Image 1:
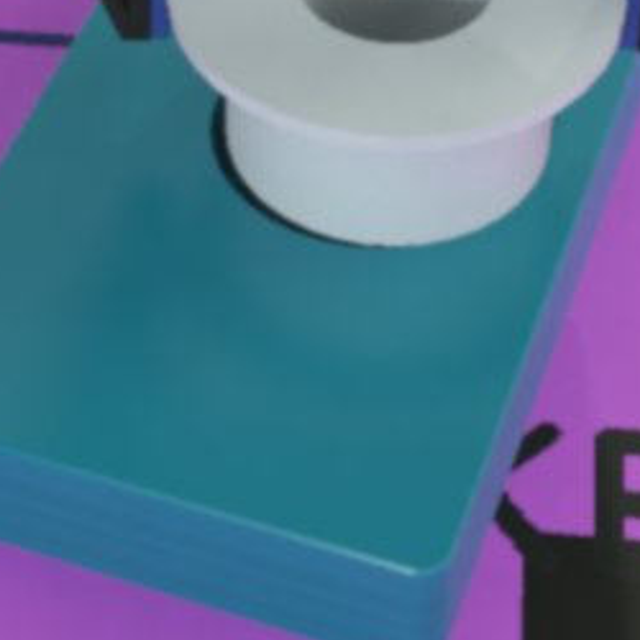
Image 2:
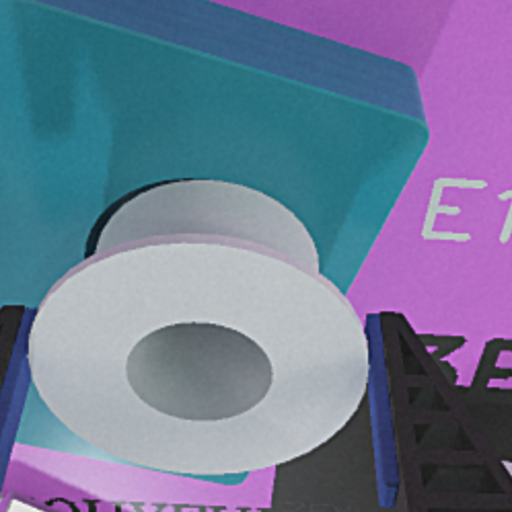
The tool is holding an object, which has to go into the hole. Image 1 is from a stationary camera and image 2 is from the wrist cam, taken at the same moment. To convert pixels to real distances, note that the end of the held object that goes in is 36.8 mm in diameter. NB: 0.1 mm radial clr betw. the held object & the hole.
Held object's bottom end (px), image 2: (207, 272)
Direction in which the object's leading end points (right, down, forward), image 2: [0.01, -0.71, 0.70]
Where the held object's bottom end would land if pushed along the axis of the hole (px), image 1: (386, 129)
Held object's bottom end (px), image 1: (386, 128)
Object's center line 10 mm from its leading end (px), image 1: (390, 64)
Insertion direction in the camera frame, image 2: [0.01, -0.71, 0.70]

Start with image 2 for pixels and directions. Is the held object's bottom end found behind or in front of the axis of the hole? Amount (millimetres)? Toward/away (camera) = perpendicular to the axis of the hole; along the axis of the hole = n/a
0.2 mm in front

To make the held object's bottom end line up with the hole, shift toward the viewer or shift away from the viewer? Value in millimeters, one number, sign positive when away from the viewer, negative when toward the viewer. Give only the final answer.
0.2

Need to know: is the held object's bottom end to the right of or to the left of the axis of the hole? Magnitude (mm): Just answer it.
1.8 mm right

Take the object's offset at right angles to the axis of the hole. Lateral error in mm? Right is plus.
1.8 mm
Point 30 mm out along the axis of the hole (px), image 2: (183, 409)
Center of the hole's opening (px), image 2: (196, 271)
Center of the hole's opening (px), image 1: (371, 129)
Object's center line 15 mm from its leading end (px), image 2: (202, 336)
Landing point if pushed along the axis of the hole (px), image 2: (207, 271)
